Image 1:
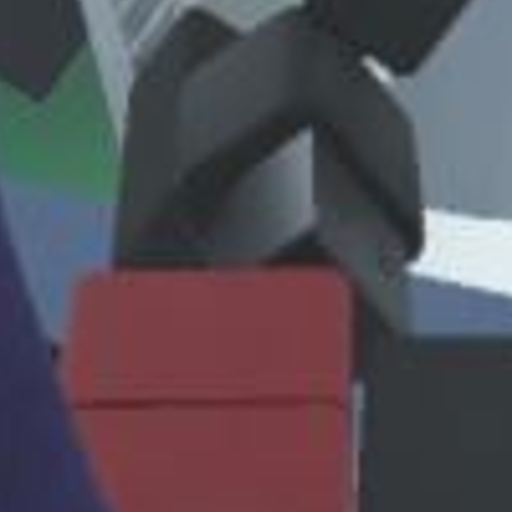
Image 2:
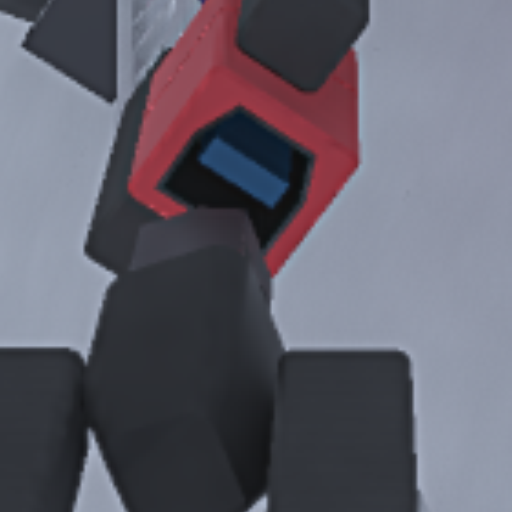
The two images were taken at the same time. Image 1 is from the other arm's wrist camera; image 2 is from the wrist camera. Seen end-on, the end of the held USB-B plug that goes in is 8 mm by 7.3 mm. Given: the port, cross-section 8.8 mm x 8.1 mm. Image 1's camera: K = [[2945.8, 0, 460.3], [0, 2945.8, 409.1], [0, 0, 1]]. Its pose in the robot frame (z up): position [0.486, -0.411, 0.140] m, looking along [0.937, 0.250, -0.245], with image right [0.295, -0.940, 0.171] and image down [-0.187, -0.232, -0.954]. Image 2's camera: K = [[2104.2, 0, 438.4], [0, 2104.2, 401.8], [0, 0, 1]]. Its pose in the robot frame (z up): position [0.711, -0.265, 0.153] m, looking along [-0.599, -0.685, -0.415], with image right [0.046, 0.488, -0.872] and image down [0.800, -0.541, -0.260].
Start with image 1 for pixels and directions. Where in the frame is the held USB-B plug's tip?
(303, 329)
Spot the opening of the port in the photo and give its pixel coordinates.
(216, 397)
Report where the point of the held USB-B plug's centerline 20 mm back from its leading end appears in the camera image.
(299, 161)
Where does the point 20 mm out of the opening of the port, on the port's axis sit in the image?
(230, 222)
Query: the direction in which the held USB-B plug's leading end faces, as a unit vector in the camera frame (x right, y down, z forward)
[0.06, 0.47, -0.88]
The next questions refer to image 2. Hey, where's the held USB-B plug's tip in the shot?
(210, 259)
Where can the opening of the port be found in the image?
(243, 177)
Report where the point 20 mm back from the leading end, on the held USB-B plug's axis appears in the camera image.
(189, 386)
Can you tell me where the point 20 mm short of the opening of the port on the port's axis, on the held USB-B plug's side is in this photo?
(231, 296)
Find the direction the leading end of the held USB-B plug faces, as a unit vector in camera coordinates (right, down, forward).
[-0.03, -0.45, 0.89]
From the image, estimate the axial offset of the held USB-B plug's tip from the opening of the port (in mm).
7.3 mm
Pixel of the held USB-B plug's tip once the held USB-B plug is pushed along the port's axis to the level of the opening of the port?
(216, 217)
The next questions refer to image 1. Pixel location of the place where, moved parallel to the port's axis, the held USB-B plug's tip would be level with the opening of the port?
(301, 398)
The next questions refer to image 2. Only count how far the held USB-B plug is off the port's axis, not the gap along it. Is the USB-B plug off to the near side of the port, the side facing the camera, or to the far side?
far
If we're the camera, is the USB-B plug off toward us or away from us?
away from us
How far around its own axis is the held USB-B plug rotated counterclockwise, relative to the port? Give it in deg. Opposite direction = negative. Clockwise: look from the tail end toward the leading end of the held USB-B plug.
-36
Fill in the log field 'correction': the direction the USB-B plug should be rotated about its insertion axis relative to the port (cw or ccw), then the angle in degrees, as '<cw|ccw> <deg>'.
ccw 36
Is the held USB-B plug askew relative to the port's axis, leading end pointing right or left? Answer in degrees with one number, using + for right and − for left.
1
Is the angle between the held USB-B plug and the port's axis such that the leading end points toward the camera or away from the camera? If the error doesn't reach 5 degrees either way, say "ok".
ok
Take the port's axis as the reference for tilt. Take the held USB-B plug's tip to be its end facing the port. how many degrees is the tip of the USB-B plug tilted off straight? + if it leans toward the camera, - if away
-2°
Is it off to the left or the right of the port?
left
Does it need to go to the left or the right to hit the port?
right
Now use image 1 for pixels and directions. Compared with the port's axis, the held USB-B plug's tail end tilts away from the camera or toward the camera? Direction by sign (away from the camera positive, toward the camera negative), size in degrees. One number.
-1
